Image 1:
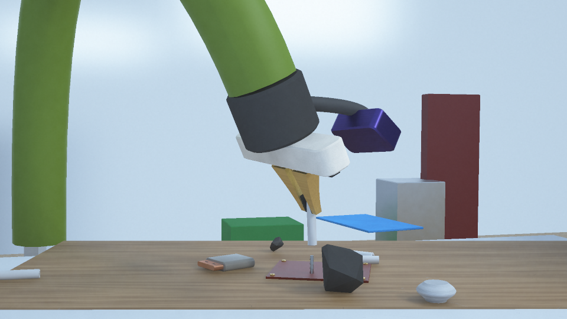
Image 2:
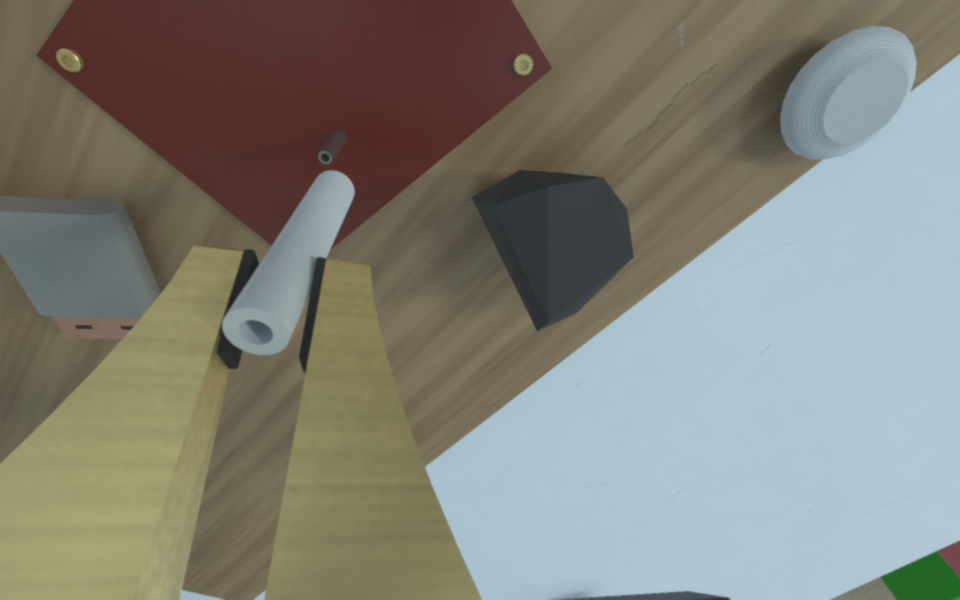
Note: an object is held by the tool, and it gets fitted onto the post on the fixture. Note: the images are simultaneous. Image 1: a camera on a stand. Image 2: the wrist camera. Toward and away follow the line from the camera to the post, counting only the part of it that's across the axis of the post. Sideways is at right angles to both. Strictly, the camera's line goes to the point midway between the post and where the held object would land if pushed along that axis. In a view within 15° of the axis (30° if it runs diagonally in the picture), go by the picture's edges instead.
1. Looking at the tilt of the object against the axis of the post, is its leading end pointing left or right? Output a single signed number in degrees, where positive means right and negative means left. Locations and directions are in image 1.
2.2

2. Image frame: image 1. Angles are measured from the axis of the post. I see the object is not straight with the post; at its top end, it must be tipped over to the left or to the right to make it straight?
It must be tipped to the right.

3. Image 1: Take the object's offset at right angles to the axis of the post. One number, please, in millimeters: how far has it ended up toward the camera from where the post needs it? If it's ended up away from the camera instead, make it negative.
+5.2 mm

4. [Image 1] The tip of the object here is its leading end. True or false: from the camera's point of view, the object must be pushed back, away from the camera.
True
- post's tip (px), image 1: (311, 255)
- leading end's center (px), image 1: (312, 245)
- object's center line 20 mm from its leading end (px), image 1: (311, 224)
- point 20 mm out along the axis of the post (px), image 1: (312, 234)
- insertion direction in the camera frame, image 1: [0.00, 1.00, 0.05]
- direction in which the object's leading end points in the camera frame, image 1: [0.03, 1.00, 0.05]
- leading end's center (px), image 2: (335, 188)
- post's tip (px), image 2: (325, 157)
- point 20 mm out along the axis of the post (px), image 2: (303, 189)
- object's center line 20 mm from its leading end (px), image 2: (311, 231)
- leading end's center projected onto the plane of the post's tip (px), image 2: (344, 171)
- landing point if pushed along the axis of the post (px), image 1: (312, 256)
